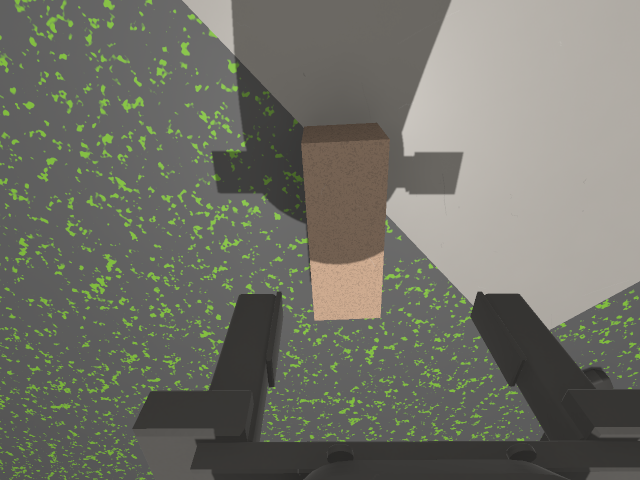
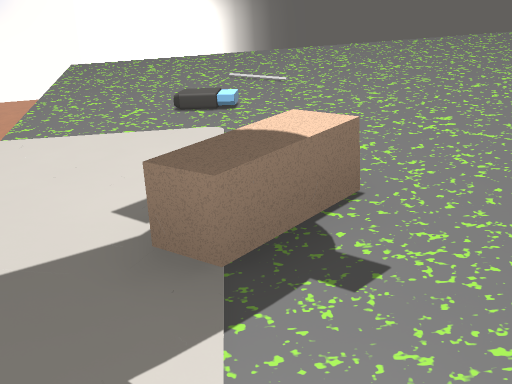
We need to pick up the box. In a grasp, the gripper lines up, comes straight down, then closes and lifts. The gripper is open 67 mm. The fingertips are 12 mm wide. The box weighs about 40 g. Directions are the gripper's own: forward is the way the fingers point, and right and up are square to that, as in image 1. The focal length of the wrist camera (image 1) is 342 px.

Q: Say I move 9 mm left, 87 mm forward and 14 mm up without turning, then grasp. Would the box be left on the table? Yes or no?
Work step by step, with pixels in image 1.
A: Open fingertips: [279, 180] and [400, 181]
Their height above the table: 13 mm
Way in: clear.
The fingers overlap it by 25 mm from their tips.
Width at the pads: 40 mm
Once gripped, the pads press on it head-on.
Weight: about 40 g
Center of mass: [344, 226], 25 mm horizontally from the middle of where it's gripped
The pads can hold that.
Answer: No

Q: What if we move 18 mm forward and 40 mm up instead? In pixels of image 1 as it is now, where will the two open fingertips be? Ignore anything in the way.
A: [281, 178] and [479, 178]

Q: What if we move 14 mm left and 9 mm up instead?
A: [240, 282] and [438, 282]

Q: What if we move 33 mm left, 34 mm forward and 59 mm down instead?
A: [231, 348] and [359, 348]

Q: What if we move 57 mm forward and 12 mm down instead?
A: [293, 249] and [424, 249]

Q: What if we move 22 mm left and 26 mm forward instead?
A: [236, 262] and [396, 262]

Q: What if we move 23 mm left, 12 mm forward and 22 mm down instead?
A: [232, 326] and [395, 326]

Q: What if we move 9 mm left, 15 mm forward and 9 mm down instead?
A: [264, 297] and [431, 296]
